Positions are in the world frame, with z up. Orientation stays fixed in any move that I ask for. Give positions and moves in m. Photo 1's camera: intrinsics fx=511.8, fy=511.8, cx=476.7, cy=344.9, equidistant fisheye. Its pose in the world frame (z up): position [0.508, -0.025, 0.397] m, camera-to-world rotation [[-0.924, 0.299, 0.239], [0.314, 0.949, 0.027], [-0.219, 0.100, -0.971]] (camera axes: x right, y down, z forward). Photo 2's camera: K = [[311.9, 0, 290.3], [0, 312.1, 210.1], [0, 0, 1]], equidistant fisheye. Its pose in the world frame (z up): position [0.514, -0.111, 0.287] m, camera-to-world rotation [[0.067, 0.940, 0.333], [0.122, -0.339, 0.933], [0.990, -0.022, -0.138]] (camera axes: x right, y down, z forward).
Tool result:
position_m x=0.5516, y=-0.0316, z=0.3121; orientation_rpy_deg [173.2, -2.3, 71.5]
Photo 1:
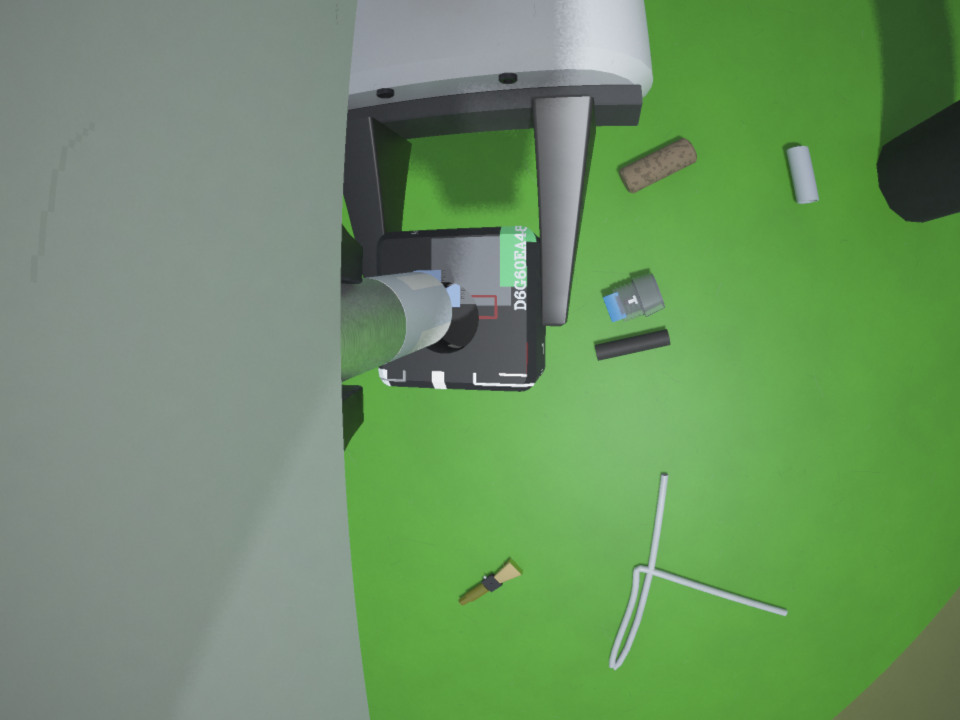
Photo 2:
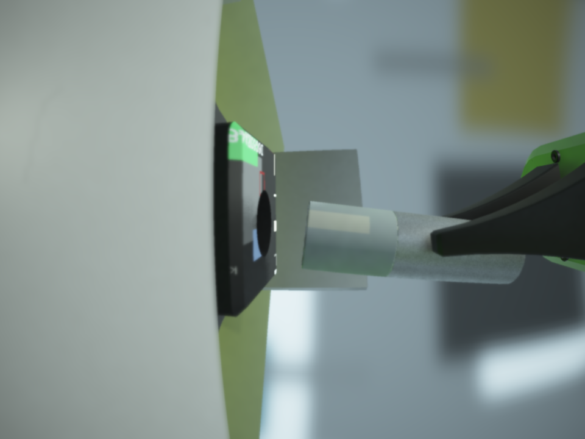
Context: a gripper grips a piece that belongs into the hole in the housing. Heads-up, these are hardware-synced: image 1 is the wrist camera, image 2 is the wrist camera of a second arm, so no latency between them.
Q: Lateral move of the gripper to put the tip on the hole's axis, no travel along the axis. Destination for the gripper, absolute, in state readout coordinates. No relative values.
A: x=0.5498, y=-0.0282, z=0.3122
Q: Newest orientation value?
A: [173.2, -2.3, 71.5]
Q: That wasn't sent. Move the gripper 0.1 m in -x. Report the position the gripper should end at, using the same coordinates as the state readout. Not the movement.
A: x=0.4516, y=-0.0316, z=0.3121
